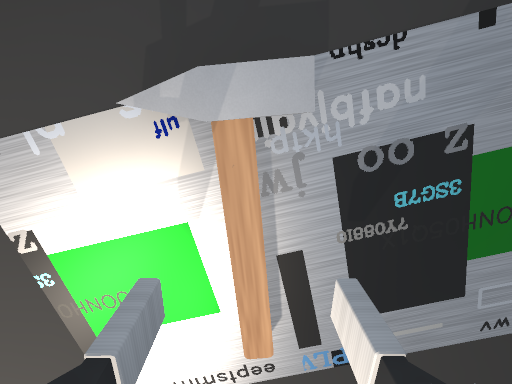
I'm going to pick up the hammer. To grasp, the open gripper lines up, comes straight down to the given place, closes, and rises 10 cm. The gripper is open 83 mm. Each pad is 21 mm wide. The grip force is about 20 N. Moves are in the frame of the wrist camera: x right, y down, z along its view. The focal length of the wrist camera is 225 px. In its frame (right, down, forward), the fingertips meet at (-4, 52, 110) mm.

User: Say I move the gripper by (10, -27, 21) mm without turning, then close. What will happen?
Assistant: It's held firmly, and lifts cleanly.
